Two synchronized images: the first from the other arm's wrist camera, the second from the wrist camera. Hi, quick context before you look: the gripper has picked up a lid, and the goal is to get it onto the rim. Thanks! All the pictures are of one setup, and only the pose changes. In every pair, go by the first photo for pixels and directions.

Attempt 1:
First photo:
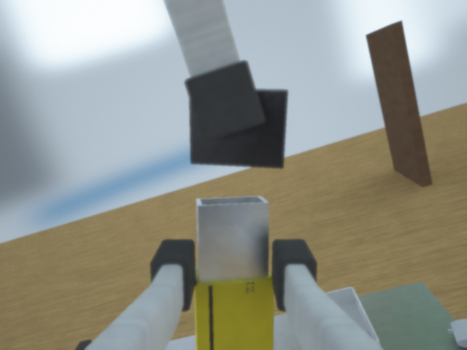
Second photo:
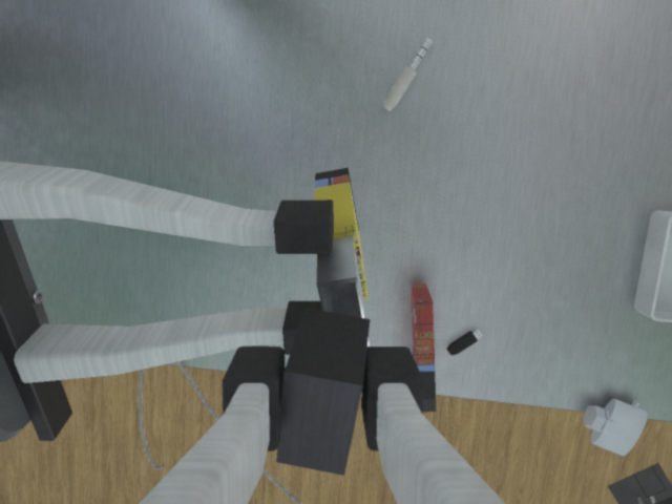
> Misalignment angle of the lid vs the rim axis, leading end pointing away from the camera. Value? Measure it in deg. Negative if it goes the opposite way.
+9
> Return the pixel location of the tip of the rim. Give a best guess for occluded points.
(231, 200)

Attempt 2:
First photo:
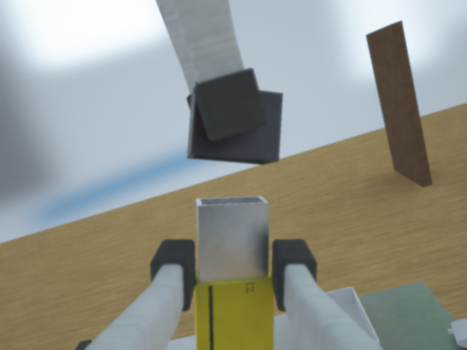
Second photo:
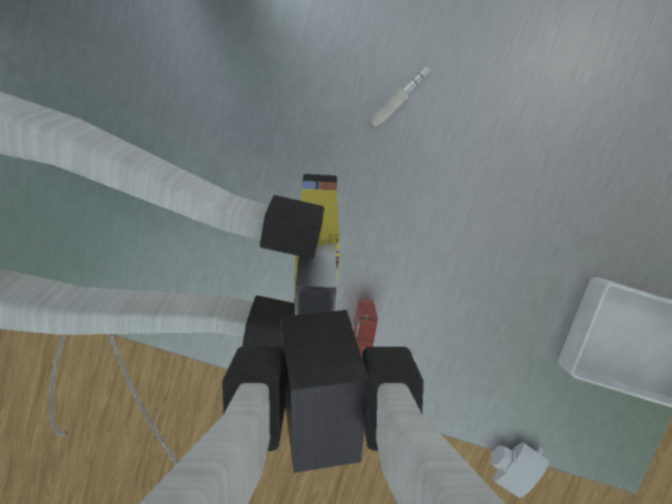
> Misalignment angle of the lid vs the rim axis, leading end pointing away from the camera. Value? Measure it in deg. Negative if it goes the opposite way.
-11
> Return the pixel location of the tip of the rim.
(231, 200)
